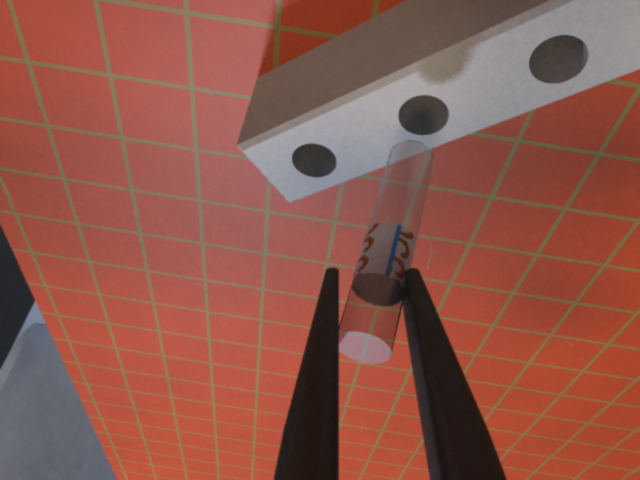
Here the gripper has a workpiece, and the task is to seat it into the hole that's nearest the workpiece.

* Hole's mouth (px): (423, 115)
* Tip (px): (412, 156)
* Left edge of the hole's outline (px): (398, 115)
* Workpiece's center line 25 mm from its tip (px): (394, 224)
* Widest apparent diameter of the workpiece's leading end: 41 px
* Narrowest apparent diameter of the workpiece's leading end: 30 px
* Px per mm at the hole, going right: 3.5
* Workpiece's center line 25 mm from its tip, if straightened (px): (409, 226)
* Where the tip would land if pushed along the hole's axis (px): (413, 110)
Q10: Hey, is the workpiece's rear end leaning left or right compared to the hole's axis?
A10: Left
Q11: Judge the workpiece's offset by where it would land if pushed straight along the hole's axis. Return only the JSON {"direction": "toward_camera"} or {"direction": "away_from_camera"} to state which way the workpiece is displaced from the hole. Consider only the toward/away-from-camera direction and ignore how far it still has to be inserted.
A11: {"direction": "toward_camera"}
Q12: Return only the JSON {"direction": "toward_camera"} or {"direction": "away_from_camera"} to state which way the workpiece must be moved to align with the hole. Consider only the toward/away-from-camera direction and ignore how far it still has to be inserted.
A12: {"direction": "away_from_camera"}
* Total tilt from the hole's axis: 8 degrees
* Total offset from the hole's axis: 3.3 mm
